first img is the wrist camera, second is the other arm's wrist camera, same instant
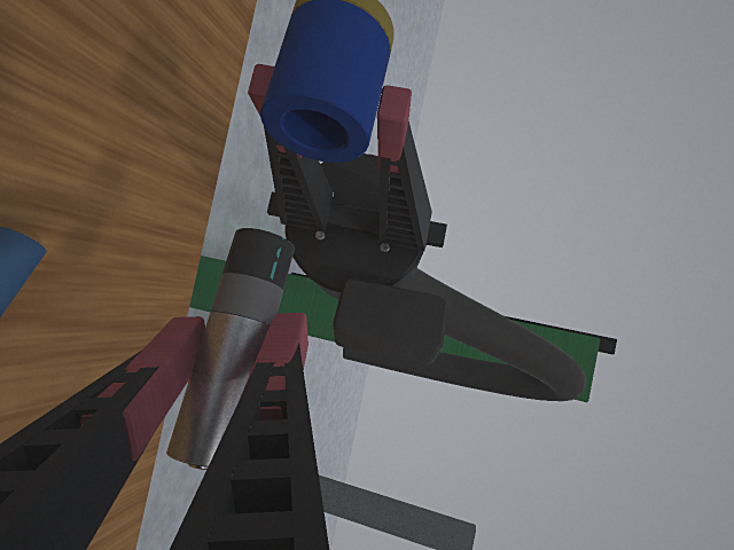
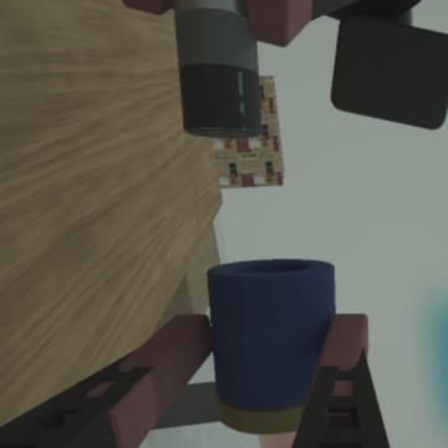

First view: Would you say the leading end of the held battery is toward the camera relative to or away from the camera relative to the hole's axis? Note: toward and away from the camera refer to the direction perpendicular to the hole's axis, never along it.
away
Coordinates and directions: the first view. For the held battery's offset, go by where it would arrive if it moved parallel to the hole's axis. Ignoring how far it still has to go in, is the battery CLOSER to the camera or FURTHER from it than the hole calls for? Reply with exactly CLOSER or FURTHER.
FURTHER
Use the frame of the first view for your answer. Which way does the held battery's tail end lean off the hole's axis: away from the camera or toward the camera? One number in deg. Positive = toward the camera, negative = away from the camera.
0
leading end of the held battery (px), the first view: [265, 239]
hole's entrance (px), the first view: [314, 132]
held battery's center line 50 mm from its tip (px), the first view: [201, 460]
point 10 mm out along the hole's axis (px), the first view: [304, 168]
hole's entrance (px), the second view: [272, 266]
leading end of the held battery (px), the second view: [224, 134]
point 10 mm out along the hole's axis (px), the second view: [270, 220]
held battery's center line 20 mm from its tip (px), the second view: [216, 22]
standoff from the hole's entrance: 26.8 mm
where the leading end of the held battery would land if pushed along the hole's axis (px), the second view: [233, 271]
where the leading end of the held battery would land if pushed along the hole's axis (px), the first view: [293, 143]
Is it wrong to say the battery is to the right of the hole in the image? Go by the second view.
Yes
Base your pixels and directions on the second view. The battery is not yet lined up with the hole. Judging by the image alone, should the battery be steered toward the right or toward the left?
Toward the right
